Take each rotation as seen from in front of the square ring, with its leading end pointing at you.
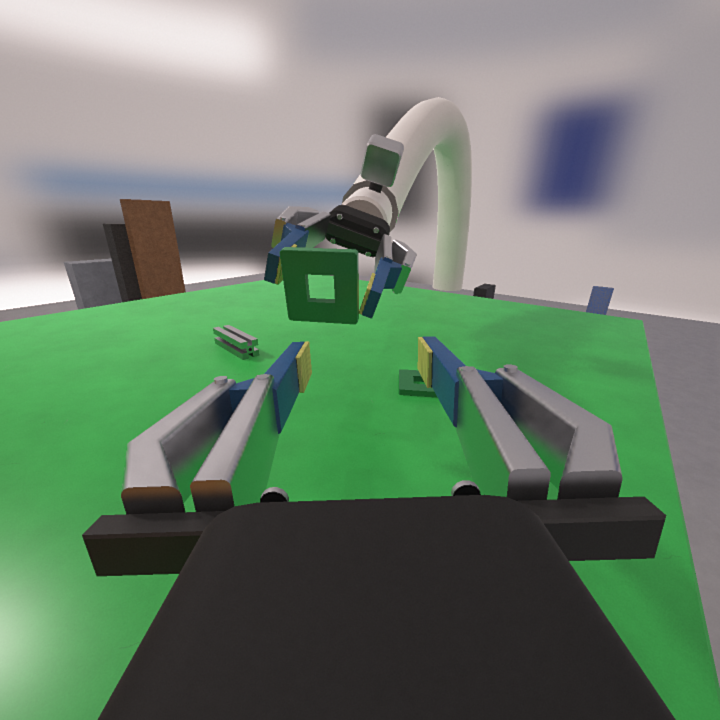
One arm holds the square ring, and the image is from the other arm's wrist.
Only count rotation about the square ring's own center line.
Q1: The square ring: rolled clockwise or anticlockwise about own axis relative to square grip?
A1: Anticlockwise

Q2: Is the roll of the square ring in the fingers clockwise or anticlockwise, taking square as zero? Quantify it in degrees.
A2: Anticlockwise, 18 degrees
